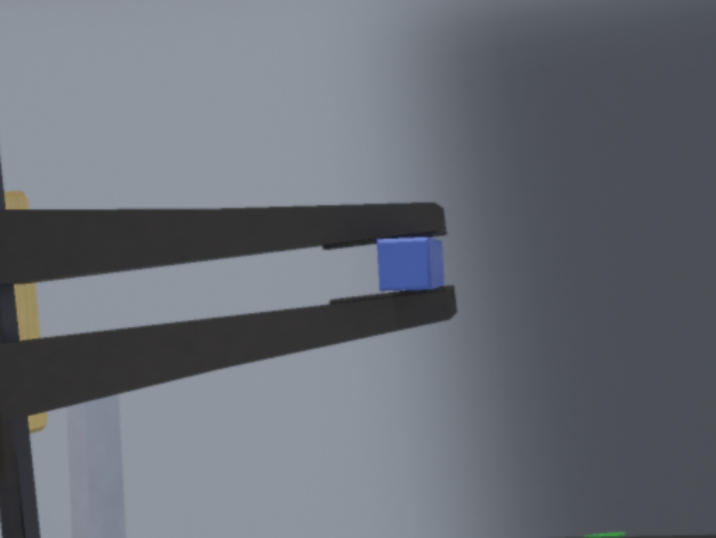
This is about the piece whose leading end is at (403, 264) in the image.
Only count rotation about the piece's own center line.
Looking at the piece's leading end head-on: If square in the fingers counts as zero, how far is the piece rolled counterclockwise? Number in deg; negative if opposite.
-5
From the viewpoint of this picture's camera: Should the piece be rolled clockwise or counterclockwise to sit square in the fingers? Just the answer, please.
counterclockwise
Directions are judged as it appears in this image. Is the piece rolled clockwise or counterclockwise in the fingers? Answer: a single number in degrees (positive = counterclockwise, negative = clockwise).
-5
